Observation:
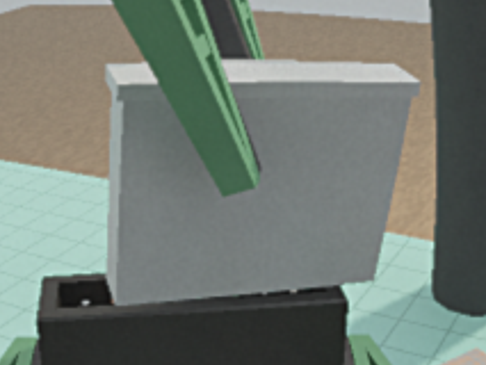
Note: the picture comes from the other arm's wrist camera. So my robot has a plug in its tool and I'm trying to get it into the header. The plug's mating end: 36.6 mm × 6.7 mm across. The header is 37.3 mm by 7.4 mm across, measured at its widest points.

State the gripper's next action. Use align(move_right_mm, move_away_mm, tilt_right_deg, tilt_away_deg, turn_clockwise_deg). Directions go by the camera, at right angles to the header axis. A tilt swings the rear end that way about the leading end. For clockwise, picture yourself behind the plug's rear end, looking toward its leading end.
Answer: align(-7.4, 2.3, -5, 4, 10)
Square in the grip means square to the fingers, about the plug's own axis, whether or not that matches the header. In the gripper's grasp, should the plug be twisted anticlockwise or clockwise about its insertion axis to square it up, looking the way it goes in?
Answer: Clockwise
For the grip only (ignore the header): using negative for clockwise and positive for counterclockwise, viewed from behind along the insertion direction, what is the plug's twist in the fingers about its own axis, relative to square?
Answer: 28.7°
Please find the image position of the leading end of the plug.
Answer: [243, 281]
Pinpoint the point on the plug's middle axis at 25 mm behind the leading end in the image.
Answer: [265, 108]
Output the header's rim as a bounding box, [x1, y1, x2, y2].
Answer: [55, 266, 327, 308]
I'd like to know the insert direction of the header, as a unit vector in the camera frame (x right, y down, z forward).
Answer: [0.02, 0.89, 0.45]
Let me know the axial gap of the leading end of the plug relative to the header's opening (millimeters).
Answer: 2 mm
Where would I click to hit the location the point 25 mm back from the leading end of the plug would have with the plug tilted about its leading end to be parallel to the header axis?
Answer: [245, 103]
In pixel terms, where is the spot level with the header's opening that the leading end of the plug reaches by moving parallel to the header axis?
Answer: [243, 295]
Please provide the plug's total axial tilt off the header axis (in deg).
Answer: 6.6°
